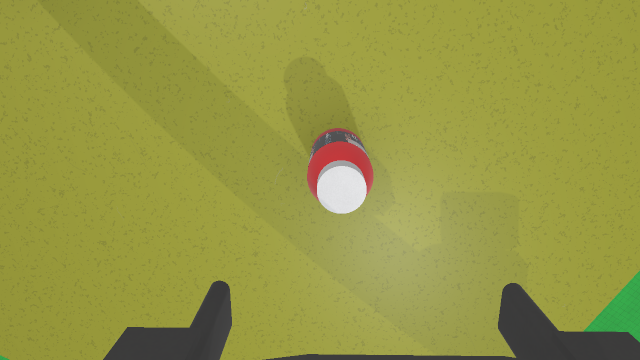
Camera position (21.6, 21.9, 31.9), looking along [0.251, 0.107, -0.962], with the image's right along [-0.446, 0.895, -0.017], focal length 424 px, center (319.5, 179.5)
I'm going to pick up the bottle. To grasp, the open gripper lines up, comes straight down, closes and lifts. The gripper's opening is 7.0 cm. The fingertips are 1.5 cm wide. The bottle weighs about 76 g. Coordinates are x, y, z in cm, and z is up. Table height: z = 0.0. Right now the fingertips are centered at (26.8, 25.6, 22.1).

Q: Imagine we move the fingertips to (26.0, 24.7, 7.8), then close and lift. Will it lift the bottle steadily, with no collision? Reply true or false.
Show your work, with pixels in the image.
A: Open fingertips: (275, 151) and (396, 151)
Their height above the table: 7.8 cm
Way in: clear.
The fingers overlap it by 1.5 cm from their tips.
They only catch its edge, so the first finger pushes it aside.
Answer: false
